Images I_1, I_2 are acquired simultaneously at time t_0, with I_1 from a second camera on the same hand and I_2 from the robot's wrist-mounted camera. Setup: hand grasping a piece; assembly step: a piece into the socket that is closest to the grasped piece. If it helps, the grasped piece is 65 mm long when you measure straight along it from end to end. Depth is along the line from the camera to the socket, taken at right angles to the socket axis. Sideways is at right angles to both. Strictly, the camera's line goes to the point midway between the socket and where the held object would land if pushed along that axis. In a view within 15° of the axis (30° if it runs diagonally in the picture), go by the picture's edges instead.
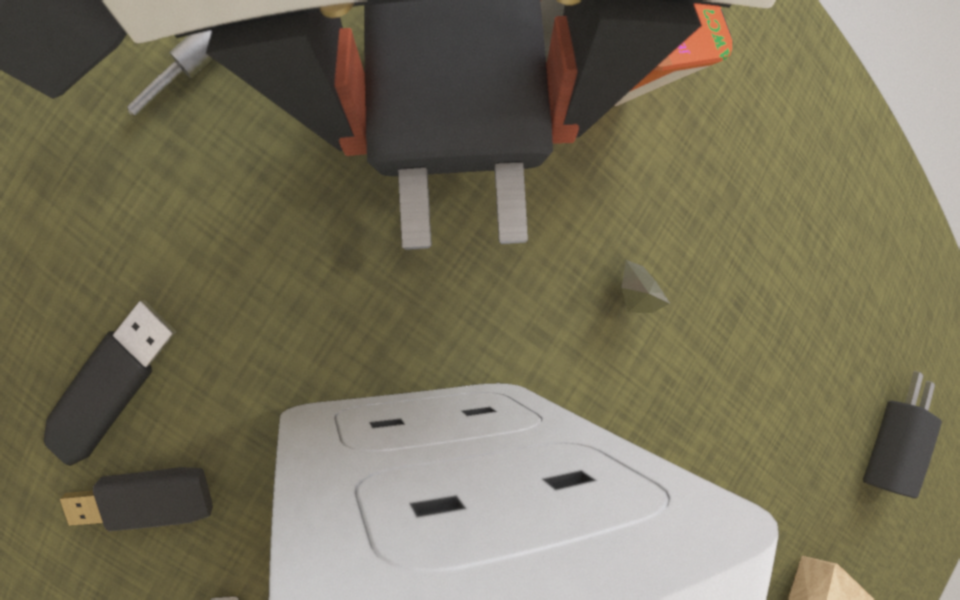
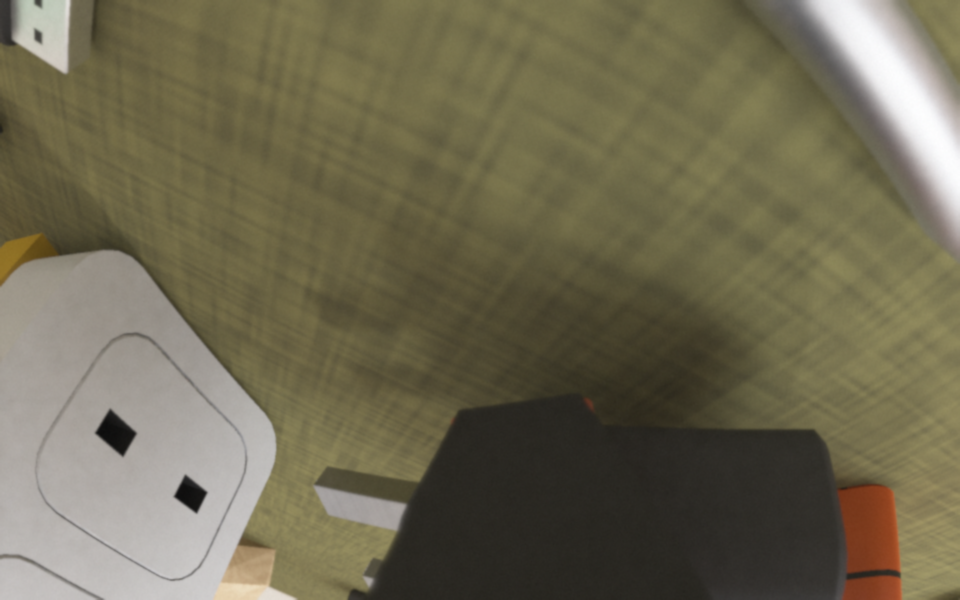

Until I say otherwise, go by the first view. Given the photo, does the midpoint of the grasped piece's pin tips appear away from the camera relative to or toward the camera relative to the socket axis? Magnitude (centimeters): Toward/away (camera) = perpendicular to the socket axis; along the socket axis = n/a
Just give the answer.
0.36 cm away
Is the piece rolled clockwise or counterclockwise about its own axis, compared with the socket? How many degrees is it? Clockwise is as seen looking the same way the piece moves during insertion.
18 degrees clockwise
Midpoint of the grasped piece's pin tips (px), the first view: [465, 245]
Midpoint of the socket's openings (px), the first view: [433, 417]
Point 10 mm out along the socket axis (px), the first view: [430, 375]
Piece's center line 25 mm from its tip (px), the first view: [459, 138]
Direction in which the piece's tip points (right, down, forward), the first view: [0.06, 0.99, 0.09]
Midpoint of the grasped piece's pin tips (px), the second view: [349, 537]
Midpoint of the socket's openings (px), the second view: [155, 466]
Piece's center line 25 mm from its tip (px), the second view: [501, 569]
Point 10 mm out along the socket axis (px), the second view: [187, 478]
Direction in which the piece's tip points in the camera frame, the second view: [-0.93, 0.00, 0.36]
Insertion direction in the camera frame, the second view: [-0.93, -0.01, 0.36]
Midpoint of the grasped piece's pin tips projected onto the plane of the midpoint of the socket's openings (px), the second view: [190, 488]
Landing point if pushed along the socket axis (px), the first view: [473, 410]
